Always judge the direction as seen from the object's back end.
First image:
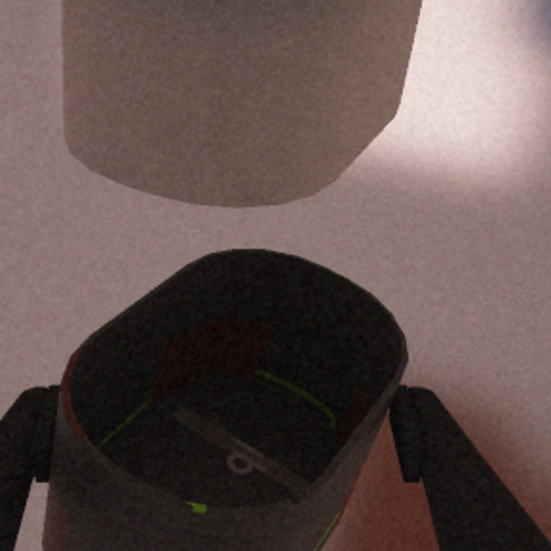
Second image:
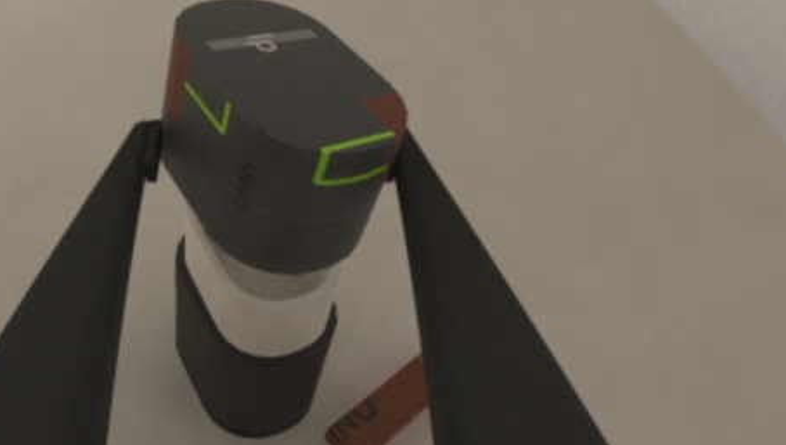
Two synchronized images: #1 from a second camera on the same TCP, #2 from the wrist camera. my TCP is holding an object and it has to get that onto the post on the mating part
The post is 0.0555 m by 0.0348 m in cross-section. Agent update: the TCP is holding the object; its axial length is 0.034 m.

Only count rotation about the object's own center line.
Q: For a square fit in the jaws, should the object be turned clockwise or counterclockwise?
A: Clockwise

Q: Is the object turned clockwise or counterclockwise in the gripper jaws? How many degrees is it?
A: 31° counterclockwise
